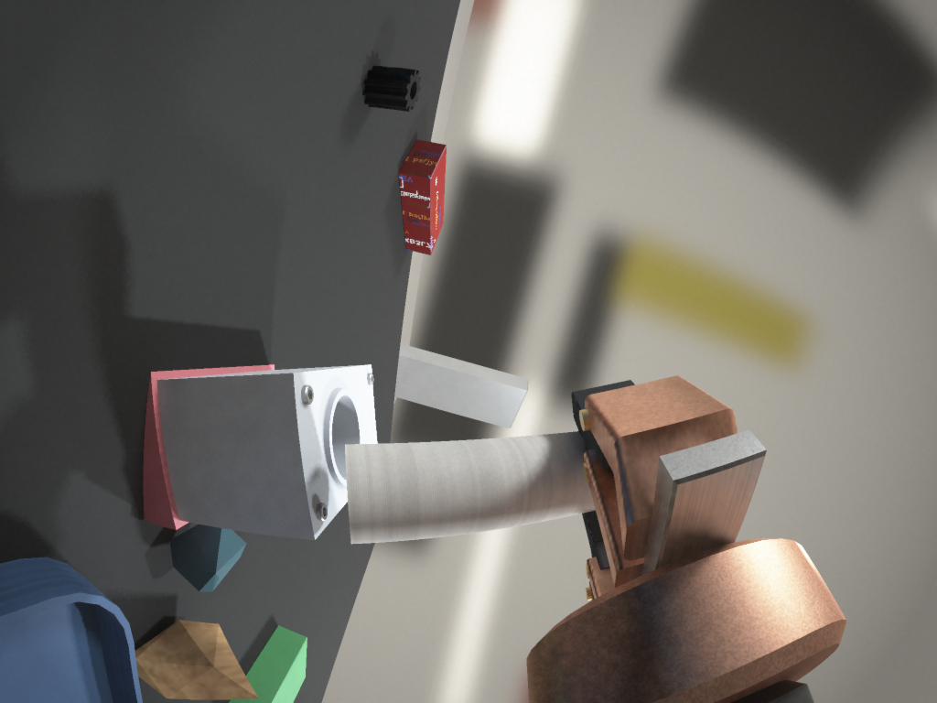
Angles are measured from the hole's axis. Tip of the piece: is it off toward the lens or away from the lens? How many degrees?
Toward the lens, 19.6°

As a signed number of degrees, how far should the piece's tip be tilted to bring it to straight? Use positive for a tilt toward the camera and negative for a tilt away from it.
-19.6°

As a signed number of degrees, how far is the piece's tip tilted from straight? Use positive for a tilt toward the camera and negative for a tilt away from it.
+19.6°

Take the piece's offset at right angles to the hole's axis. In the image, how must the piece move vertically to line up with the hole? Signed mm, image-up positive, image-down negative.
+15.3 mm

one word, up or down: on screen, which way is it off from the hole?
down

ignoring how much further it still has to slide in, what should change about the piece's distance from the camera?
make it farther

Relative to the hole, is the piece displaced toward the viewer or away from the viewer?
Toward the viewer

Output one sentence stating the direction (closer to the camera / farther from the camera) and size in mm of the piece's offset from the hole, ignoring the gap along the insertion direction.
The piece is 20.5 mm closer to the camera.
